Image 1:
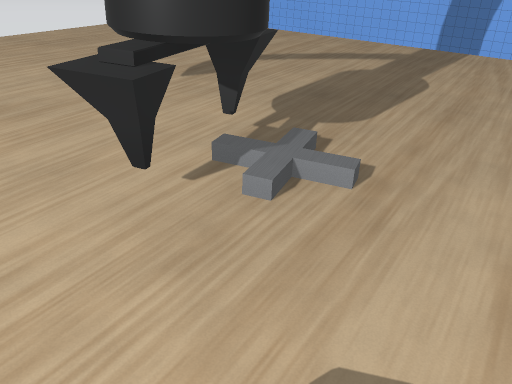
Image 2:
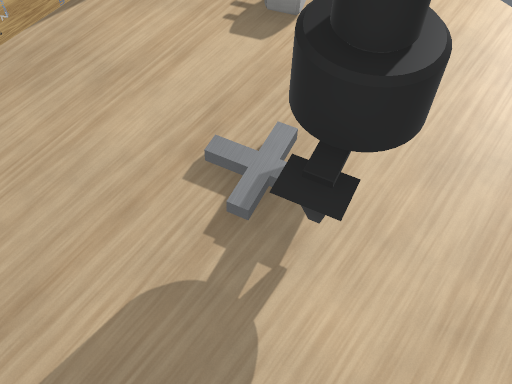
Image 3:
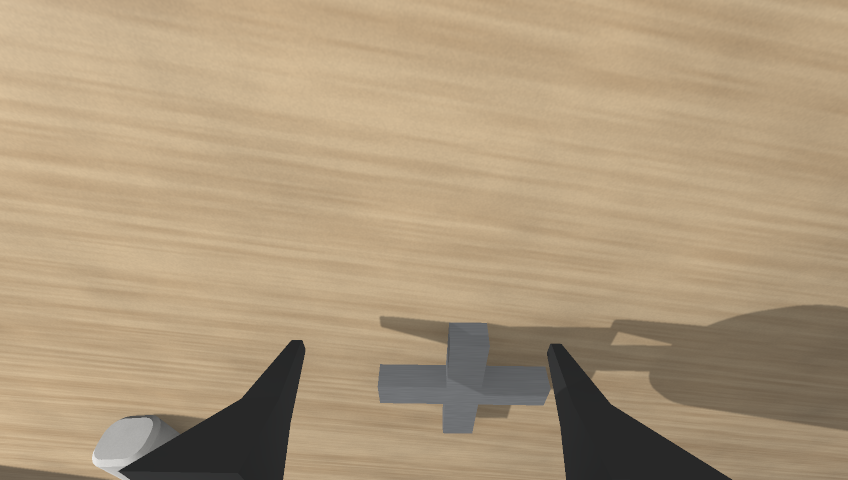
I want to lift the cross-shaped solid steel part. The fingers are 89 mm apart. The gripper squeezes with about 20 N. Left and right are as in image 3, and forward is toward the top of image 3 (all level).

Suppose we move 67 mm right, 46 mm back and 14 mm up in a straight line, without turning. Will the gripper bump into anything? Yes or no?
No
